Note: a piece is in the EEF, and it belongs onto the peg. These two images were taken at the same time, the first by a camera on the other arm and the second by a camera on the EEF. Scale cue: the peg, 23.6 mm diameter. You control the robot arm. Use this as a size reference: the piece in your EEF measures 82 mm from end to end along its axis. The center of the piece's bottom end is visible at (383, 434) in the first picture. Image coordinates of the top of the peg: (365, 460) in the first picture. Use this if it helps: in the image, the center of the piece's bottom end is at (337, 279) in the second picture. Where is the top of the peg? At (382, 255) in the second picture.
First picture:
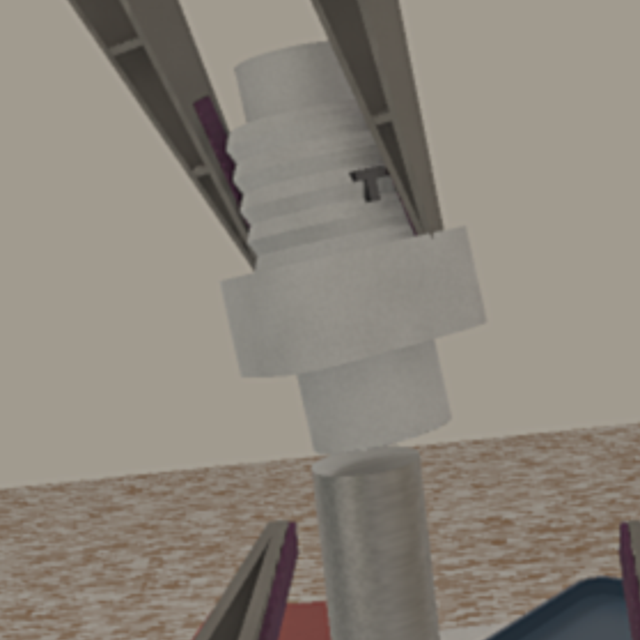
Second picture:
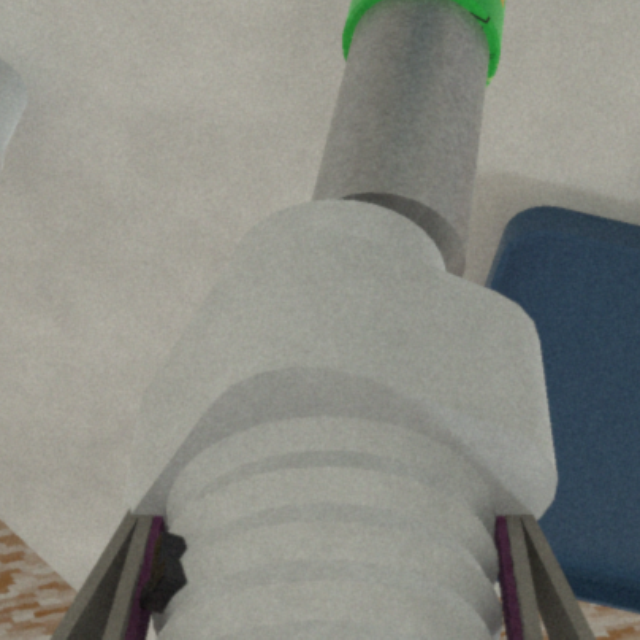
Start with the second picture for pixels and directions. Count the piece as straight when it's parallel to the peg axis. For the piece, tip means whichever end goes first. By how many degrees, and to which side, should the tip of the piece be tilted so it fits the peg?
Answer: 8° to the right
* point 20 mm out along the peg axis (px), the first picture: (355, 369)
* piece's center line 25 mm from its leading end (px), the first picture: (357, 320)
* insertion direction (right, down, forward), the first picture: [0.10, 0.99, 0.08]
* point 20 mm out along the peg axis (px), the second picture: (363, 360)
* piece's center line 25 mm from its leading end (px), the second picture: (333, 421)
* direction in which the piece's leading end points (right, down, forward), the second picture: [0.00, -0.65, 0.76]
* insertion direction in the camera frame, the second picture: [0.13, -0.64, 0.75]
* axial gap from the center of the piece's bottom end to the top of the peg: 6.0 mm
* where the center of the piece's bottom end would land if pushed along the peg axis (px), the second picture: (343, 250)
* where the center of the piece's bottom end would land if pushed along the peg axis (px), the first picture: (386, 461)
